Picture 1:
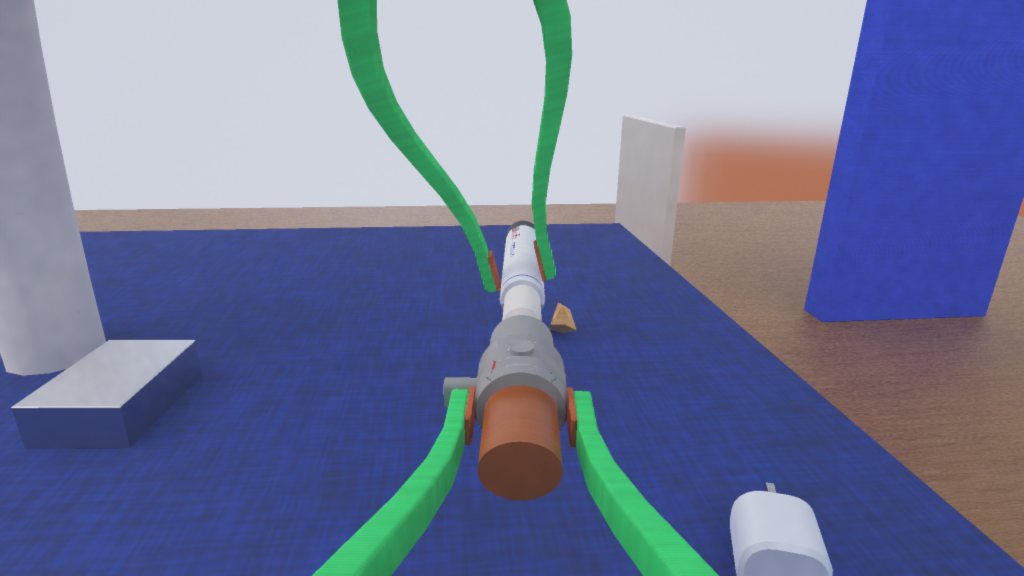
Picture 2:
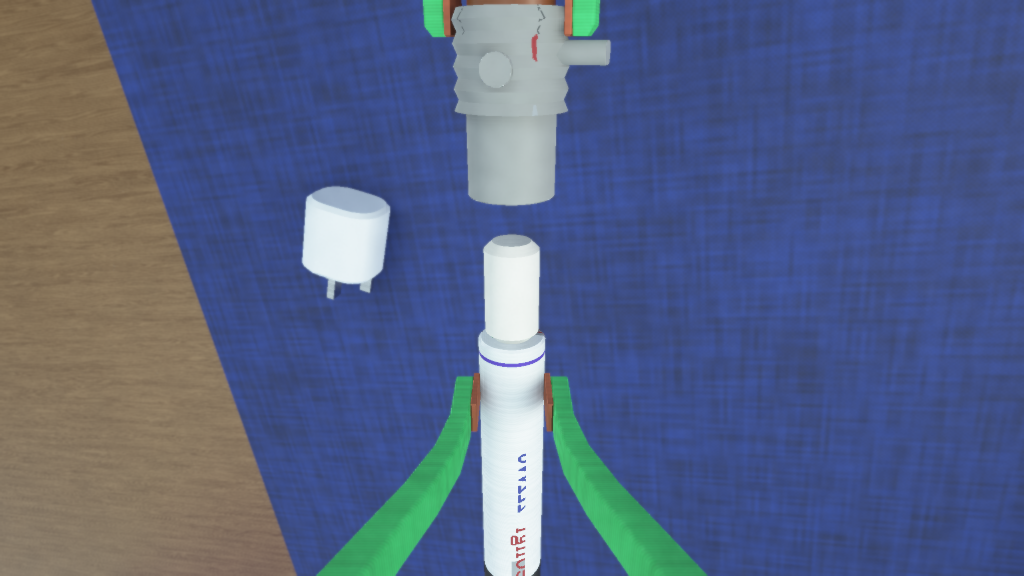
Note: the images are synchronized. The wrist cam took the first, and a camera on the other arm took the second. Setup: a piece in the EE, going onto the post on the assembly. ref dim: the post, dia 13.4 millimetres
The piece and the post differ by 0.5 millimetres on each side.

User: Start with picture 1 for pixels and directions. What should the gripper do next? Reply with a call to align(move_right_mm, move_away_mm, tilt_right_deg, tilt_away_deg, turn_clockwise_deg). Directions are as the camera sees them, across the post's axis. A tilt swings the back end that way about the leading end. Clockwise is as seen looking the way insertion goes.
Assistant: align(0.0, 0.0, 0, 0, 0)
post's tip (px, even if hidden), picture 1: [521, 328]
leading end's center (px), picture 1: [521, 343]
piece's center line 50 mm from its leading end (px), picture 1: [520, 438]
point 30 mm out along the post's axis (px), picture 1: [521, 372]
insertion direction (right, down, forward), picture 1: [0.02, -0.36, 0.93]
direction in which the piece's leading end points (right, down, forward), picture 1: [0.02, -0.36, 0.93]
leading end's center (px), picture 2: [511, 194]
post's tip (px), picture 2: [511, 240]
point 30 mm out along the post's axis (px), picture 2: [511, 109]
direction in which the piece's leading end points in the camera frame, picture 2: [0.00, 0.92, 0.39]
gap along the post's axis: 11.1 mm
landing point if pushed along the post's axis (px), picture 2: [511, 240]
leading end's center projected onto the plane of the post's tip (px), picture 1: [521, 328]
